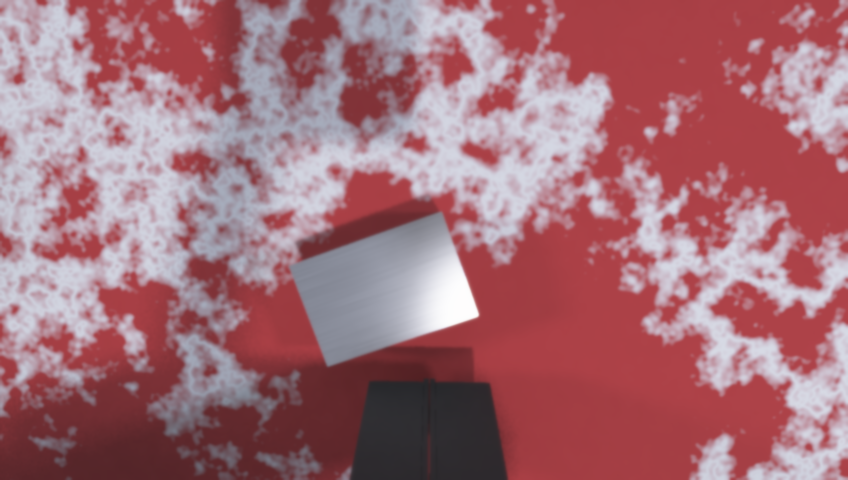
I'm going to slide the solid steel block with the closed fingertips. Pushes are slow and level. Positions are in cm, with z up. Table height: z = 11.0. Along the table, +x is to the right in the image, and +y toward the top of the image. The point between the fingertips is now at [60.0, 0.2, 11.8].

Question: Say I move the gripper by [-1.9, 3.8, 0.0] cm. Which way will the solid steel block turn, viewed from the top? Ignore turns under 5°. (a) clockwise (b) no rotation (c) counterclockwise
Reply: a
